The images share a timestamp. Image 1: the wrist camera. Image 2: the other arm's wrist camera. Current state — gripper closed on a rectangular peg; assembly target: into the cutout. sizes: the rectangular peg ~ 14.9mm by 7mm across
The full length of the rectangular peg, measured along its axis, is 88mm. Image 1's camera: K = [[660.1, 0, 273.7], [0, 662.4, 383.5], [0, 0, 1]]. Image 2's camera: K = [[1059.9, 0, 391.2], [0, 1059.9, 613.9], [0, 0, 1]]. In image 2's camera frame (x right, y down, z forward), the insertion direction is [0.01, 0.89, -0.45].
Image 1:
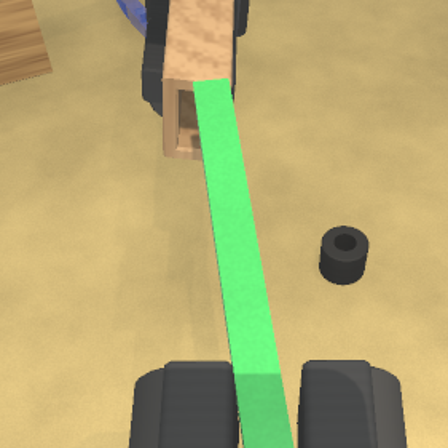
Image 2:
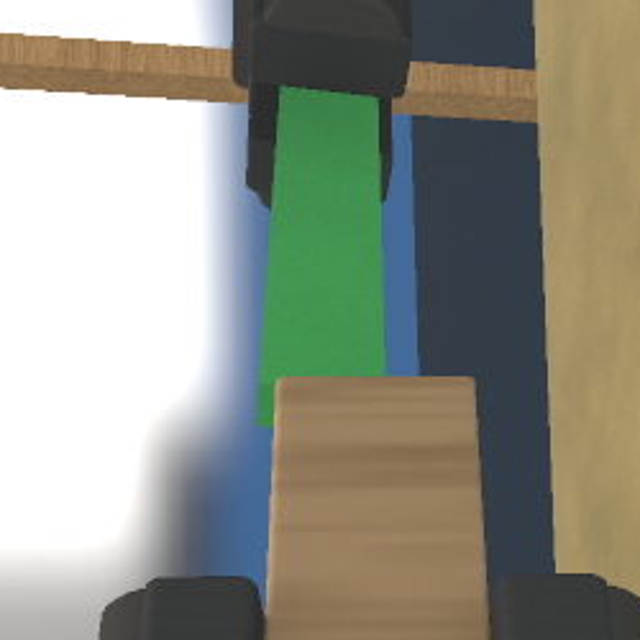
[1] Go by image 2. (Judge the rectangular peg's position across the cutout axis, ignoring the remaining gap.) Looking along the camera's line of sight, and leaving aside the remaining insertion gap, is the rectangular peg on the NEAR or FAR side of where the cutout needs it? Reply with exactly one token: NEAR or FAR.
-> FAR
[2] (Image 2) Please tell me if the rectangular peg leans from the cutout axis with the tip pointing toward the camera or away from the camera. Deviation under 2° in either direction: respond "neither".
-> toward
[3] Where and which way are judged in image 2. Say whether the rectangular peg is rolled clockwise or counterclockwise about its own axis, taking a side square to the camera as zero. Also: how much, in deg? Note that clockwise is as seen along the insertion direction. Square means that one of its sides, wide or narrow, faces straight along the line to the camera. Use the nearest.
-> counterclockwise, 4°
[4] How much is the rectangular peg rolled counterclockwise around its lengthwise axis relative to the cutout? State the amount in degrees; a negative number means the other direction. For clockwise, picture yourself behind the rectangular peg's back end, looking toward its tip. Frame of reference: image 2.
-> 8
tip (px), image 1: [213, 111]
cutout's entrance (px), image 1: [195, 123]
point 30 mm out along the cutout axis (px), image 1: [188, 233]
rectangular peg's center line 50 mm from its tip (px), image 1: [246, 317]
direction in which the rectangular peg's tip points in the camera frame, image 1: [-0.15, -0.89, 0.44]
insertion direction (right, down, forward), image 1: [-0.01, -0.89, 0.45]
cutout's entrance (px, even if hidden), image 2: [375, 414]
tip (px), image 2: [320, 410]
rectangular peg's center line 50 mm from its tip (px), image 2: [326, 169]
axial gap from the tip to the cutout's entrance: 3.4 mm
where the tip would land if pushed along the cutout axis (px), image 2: [319, 433]
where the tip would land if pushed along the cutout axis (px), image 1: [214, 99]
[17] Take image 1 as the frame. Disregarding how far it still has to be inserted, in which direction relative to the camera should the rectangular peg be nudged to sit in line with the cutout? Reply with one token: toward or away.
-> away
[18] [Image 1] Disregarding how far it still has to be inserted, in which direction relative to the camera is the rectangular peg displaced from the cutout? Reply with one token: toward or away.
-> toward
